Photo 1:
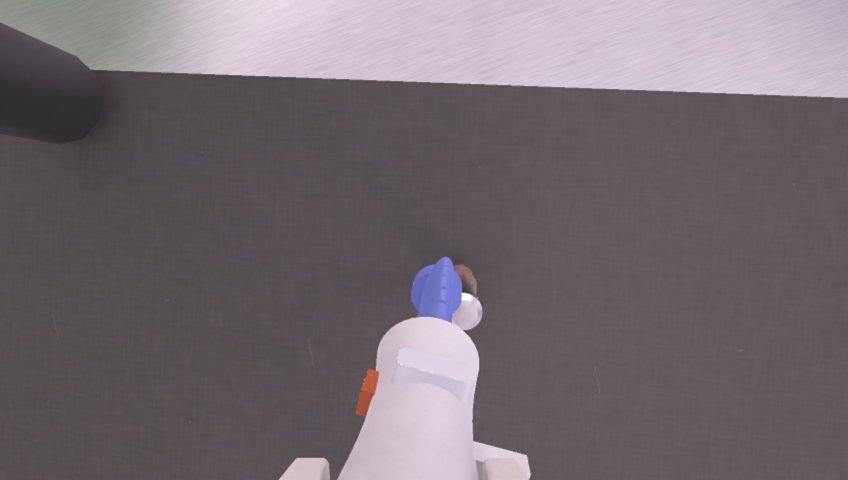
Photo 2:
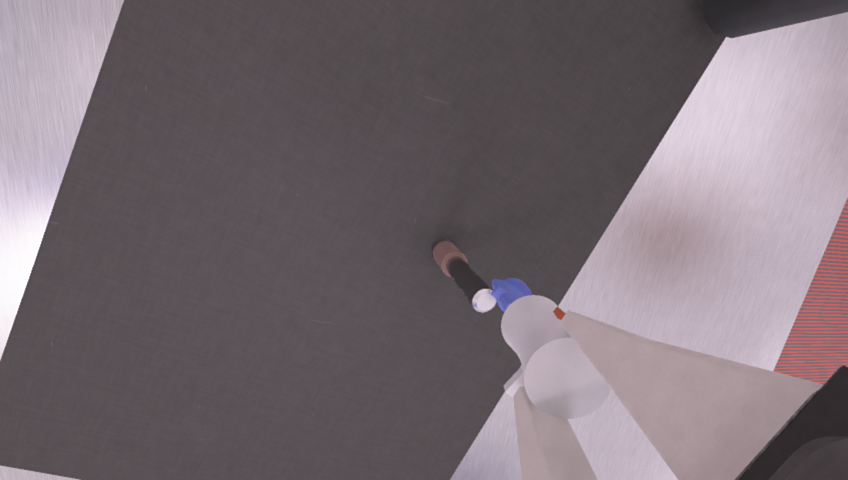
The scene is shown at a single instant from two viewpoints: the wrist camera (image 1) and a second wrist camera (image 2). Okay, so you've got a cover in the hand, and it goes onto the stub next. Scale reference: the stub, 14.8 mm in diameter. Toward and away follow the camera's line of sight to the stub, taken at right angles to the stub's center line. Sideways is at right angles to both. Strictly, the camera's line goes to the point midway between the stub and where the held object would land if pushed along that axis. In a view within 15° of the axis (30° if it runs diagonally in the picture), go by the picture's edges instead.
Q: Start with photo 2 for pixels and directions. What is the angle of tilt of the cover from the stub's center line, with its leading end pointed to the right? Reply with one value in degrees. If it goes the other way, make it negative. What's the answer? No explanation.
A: +5

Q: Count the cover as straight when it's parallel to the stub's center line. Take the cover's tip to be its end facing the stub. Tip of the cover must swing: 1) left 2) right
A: 1

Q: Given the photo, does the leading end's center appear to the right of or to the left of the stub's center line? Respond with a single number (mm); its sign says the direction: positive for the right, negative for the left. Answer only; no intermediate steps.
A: +14

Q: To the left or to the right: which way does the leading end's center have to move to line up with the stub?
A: Left

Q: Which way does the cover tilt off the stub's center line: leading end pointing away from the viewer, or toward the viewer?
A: Away

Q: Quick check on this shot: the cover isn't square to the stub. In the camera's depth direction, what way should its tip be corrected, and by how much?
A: Toward the camera, 16°
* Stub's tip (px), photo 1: [464, 313]
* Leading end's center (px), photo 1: [437, 286]
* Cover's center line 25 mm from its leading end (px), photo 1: [433, 320]
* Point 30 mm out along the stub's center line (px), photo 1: [467, 335]
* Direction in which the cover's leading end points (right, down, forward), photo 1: [0.10, -0.31, 0.95]
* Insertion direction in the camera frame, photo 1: [0.08, -0.03, 1.00]
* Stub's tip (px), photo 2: [485, 302]
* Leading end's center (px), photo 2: [511, 294]
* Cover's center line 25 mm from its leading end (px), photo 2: [521, 309]
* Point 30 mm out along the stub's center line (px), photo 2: [508, 329]
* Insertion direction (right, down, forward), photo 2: [-0.20, -0.27, 0.94]
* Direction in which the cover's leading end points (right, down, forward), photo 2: [0.05, -0.14, 0.99]
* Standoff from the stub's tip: 3 mm
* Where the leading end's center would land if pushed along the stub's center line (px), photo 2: [509, 292]
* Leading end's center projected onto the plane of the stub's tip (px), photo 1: [437, 285]

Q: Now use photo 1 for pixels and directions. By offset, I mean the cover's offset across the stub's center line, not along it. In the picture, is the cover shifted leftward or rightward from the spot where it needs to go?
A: It's shifted leftward.

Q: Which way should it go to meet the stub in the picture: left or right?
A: Right
